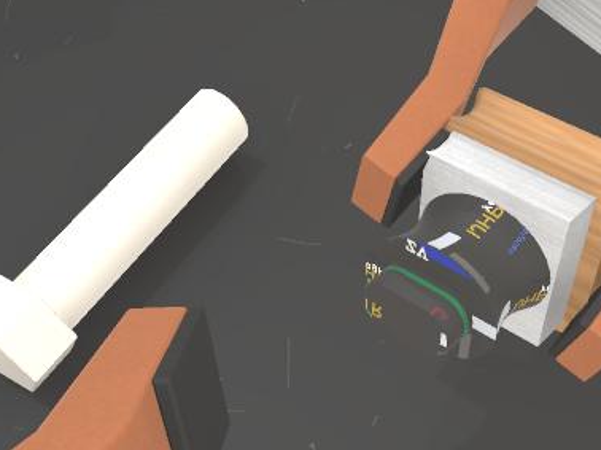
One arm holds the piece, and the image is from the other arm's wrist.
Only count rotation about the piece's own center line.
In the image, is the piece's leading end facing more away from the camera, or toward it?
Toward
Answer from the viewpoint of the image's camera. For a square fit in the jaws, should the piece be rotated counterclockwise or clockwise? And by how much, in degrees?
Clockwise, 20 deg
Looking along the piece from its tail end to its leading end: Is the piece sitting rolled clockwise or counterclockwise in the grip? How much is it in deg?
Clockwise, 20 deg
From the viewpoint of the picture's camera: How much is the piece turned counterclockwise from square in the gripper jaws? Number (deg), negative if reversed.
20
